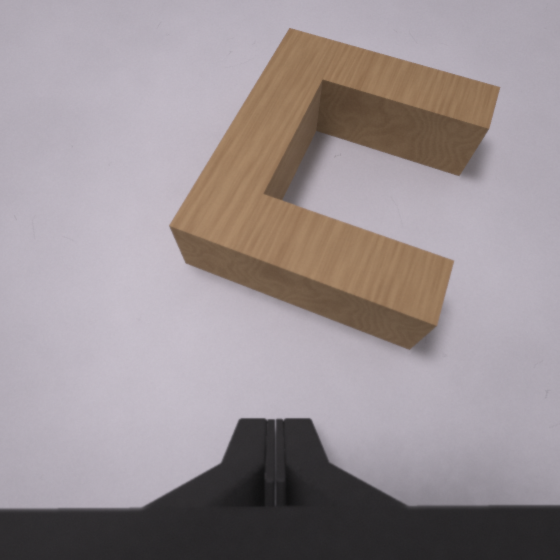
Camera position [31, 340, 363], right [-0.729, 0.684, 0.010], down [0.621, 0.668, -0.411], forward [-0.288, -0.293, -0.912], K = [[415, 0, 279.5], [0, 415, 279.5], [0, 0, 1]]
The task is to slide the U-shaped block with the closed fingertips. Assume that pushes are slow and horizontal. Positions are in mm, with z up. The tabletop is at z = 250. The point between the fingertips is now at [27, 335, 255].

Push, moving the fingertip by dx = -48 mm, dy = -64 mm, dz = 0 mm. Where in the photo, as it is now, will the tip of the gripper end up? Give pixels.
[249, 174]

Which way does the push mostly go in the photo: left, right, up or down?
up

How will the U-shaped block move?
It slides, and turns clockwise by about 20° (seen from above).

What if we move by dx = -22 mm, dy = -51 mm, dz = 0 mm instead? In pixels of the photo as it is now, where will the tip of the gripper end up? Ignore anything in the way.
[212, 249]

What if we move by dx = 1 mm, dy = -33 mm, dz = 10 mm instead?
[179, 335]

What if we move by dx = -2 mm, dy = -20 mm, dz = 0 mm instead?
[228, 371]
